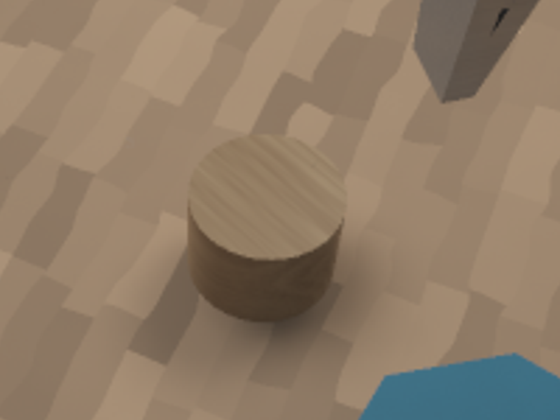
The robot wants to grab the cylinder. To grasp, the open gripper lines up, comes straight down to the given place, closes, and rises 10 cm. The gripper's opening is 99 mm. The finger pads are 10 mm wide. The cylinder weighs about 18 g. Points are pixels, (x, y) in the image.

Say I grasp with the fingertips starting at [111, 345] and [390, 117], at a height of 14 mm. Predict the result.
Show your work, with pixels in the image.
Way in: clear.
The fingers overlap it by 13 mm from their tips.
Width at the pads: 37 mm
Once gripped, the pads press on it head-on.
Weight: about 18 g
Center of mass: [263, 228], 1 mm horizontally from the middle of where it's gripped
The pads can hold that.
Answer: It's held firmly, and lifts cleanly.
